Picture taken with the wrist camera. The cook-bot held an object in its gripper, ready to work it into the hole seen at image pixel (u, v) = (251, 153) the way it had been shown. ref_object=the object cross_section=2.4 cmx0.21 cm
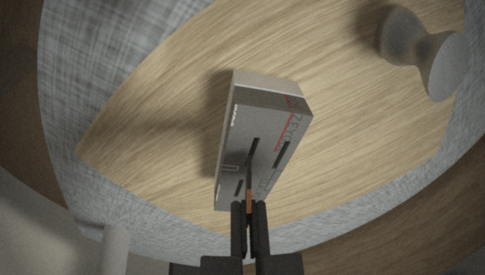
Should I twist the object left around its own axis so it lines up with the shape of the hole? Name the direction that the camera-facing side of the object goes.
no
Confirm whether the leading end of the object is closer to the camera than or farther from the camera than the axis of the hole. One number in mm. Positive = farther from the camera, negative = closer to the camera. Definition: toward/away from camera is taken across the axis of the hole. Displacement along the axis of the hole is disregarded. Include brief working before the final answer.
Leading end at (248, 168), hole at (251, 153)
Gap along the axis ≈ 3.7 mm
Pushed straight in, it lands at (247, 162)
Its miss has a component of 8.6 px farther from the camera
Scale that way ≈ 1.1 px/mm
Offset = 8.6 / 1.1 = 7.8 mm
So: 7.8
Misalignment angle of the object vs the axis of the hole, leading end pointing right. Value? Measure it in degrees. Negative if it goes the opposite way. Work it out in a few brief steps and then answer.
Leading end at (248, 168)
30 mm back along its center line: (247, 217)
If it were straight, that would be at (252, 217)
The difference has a component of 5.0 px left
At about 2.06 px/mm, that's 5.0 / 2.06 = 2.4 mm
Its rear end leans asin(2.4 / 30) = 5° that way, so its leading end points right
So: 5
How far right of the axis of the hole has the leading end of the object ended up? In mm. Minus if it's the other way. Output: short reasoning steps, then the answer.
Leading end at (248, 168), hole at (251, 153)
Gap along the axis ≈ 3.7 mm
Pushed straight in, it lands at (247, 162)
Its miss has a component of 4.3 px left
Scale that way ≈ 1.76 px/mm
Offset = 4.3 / 1.76 = 2.4 mm
So: -2.4
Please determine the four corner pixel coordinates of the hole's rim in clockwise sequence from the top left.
(254, 137), (259, 138), (249, 167), (244, 167)
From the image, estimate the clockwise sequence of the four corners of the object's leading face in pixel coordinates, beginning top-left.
(247, 154), (251, 155), (248, 179), (245, 178)
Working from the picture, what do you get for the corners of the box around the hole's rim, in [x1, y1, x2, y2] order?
[244, 137, 259, 167]
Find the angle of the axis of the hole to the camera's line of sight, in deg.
50
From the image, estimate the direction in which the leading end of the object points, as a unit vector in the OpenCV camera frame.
[0.03, -0.72, 0.69]
